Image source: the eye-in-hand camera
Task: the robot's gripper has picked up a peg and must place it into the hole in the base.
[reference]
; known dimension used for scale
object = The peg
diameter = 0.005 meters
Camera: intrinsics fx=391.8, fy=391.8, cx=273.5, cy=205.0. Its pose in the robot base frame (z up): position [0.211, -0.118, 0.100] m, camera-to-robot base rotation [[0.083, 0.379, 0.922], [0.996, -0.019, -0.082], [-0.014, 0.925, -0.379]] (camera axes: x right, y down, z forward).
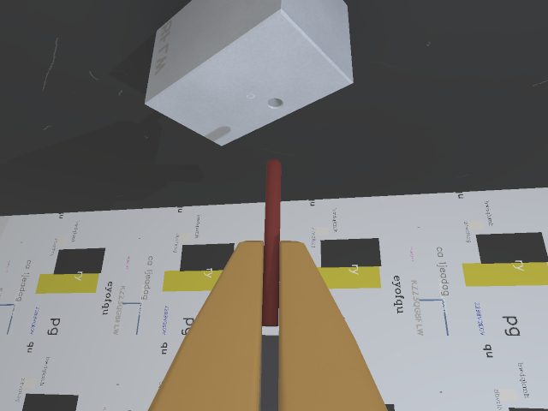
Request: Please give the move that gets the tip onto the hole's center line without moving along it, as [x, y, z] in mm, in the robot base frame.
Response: [2.1, -0.1, 0.0]
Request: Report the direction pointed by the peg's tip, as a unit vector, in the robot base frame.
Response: [0.00, 0.01, -1.00]
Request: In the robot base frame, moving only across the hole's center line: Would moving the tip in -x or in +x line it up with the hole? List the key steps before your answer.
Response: Move right ≈ 0.1 mm, along [0.09, 1.00, 0.00]
Move away from the camera ≈ 2.1 mm, along [1.00, -0.09, 0.00]
x: 0.1 × 0.09 + 2.1 × 1.0 = 2.1 mm
Final answer: +x
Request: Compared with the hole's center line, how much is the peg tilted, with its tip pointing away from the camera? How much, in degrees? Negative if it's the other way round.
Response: 0
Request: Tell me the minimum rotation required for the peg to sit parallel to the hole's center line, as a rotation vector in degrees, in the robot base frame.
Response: [0, 0, 0]
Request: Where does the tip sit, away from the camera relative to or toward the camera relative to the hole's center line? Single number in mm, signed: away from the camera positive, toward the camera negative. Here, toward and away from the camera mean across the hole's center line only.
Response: -2.1
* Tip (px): (274, 159)
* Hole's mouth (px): (275, 103)
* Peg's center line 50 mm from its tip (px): (270, 310)
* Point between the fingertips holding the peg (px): (271, 243)
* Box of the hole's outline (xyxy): [267, 99, 282, 108]
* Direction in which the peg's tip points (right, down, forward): [0.02, -0.93, 0.38]
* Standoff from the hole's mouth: 24.6 mm
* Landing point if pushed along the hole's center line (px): (274, 100)
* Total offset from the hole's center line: 2.1 mm
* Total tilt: 0 degrees
